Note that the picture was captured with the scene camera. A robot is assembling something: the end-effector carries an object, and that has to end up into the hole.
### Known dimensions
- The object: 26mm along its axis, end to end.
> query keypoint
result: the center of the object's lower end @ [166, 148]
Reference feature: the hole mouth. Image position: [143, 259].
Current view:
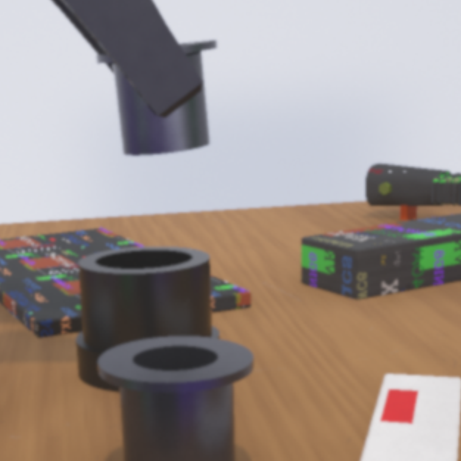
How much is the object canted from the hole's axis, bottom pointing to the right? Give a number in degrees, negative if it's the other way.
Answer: +4
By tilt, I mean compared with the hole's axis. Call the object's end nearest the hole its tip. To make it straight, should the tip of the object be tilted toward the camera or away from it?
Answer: The tip should be tilted 2° toward the camera.
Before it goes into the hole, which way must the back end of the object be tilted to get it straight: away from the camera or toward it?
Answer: The back end must be tilted 2° away from the camera.
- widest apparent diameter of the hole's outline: 97 px
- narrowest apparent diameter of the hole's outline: 19 px
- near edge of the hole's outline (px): [143, 269]
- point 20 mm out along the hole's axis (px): [140, 184]
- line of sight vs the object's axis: 83°
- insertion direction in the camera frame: [0.06, 0.97, 0.25]
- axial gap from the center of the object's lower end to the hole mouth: 29 mm
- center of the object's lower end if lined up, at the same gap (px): [138, 150]
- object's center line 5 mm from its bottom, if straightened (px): [165, 128]
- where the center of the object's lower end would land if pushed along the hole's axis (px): [170, 257]
